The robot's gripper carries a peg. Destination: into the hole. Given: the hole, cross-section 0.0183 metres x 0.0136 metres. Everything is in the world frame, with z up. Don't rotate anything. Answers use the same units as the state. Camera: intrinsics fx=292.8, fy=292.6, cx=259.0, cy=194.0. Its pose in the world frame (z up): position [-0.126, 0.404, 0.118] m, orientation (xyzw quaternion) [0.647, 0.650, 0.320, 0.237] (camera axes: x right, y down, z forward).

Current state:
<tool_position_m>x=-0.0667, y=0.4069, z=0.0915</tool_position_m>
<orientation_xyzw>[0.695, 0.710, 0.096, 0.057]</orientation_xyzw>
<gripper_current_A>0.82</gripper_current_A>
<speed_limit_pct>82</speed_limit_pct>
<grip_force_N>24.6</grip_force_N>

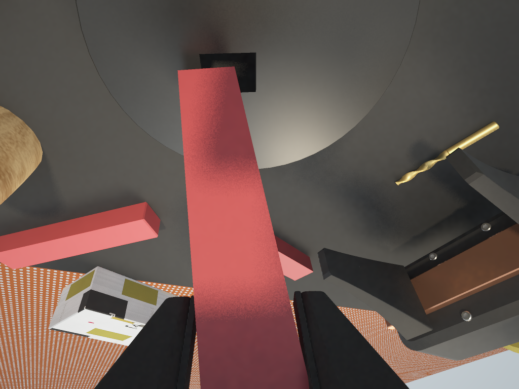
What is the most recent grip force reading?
24.6 N
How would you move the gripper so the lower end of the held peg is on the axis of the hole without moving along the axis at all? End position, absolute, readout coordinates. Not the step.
x=-0.0682, y=0.4140, z=0.0915
